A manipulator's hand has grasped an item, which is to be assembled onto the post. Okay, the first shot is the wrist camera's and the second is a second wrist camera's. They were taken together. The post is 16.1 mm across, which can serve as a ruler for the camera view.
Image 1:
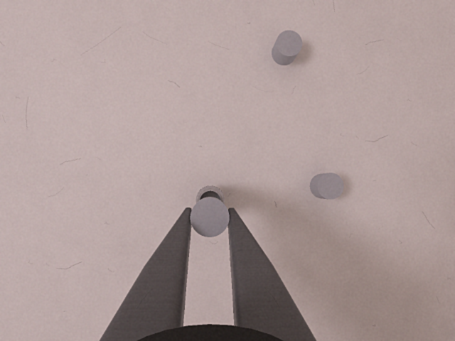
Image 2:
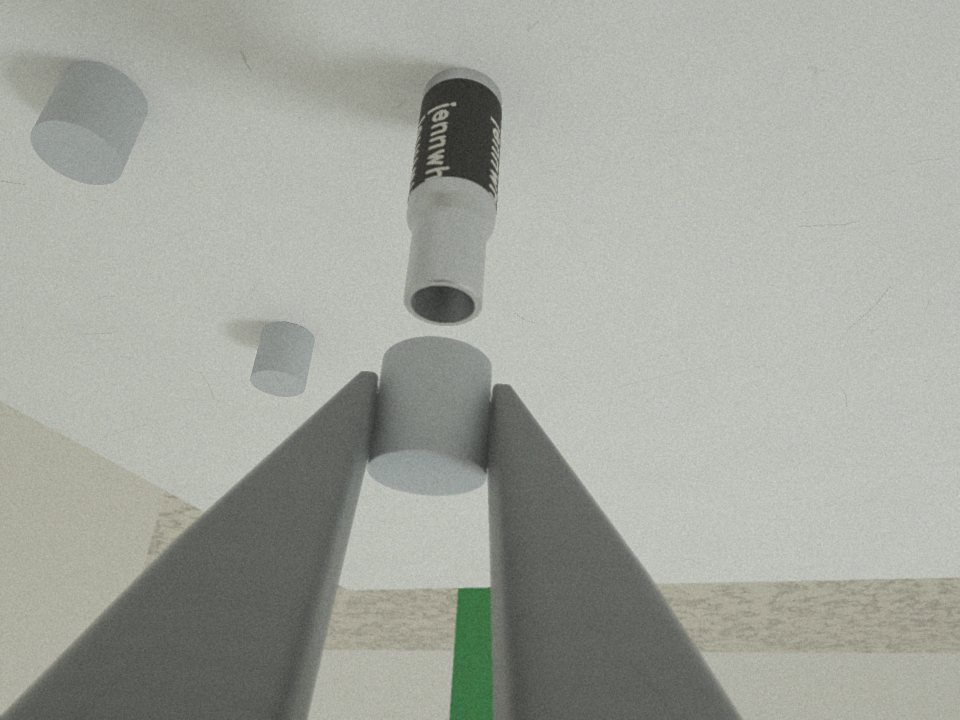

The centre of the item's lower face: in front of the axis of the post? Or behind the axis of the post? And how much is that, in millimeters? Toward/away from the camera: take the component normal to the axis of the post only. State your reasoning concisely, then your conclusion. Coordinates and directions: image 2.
Leading end at [437, 365], post at [442, 305]
Gap along the axis ≈ 17.9 mm
Pushed straight on, it lands at [445, 285]
Its miss has a component of 19.4 px toward the viewer
Scale that way ≈ 2.97 px/mm
Offset = 19.4 / 2.97 = 6.5 mm
=> in front, 6.5 mm

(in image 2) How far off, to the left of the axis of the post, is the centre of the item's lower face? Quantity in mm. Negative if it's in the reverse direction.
-0.1
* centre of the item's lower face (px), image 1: [209, 214]
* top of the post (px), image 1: [210, 201]
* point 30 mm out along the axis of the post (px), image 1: [210, 203]
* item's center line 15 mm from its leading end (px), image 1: [209, 216]
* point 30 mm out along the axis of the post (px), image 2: [429, 440]
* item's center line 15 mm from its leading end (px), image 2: [430, 440]
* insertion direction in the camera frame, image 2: [0.05, -0.86, 0.51]
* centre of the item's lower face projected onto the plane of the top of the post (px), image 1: [209, 212]

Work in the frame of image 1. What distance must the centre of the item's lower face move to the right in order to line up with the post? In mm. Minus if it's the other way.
0.2
